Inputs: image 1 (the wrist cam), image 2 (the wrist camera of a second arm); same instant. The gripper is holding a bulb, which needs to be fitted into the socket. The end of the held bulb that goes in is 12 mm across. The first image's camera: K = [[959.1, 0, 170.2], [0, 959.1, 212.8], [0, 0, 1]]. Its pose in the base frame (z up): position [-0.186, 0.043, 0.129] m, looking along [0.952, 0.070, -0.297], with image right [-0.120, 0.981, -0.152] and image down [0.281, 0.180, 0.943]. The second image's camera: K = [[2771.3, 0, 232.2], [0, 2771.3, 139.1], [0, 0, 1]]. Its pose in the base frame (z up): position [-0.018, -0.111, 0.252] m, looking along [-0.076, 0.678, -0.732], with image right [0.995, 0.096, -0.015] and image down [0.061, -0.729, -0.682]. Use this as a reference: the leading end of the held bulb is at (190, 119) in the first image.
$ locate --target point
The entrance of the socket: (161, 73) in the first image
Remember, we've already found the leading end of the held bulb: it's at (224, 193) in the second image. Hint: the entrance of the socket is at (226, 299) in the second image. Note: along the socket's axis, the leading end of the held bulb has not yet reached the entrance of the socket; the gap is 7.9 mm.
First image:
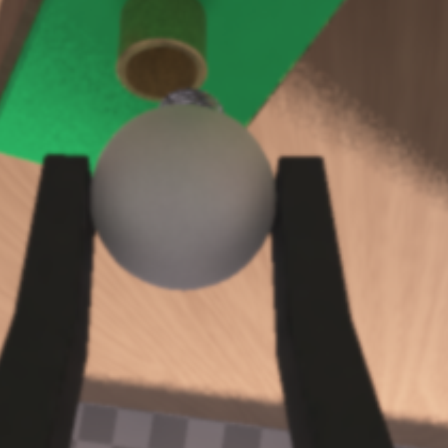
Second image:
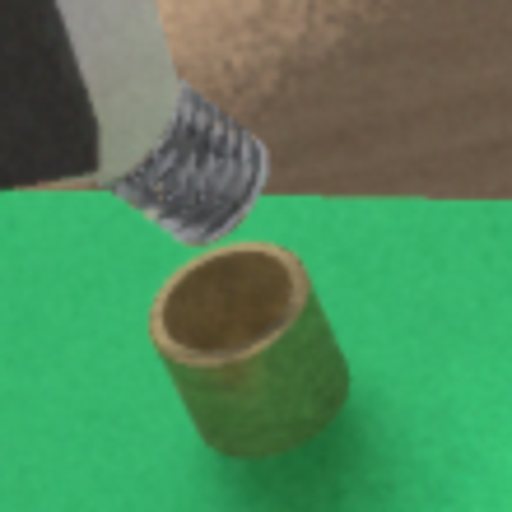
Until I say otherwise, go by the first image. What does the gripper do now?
Swing the bulb's rear end 2° right and 25° to the far side, pivoting on its leading end. Move the bulb 5.0 mm left and 2.6 mm to the near side. Then slide it straight in.
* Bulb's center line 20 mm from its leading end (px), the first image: (185, 173)
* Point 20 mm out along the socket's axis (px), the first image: (158, 165)
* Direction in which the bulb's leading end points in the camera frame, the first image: [0.05, -0.50, 0.87]
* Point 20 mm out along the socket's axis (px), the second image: (151, 139)
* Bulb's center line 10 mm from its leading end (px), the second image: (146, 135)
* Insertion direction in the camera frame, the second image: [0.32, 0.73, 0.61]
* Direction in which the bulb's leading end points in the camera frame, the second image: [0.69, 0.52, 0.50]
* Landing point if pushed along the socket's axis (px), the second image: (252, 255)
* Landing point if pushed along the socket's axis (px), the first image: (190, 84)
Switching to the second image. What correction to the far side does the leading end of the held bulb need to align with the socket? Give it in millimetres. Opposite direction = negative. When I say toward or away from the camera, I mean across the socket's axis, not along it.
-4.2
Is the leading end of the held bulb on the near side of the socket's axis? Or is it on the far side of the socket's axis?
Far side
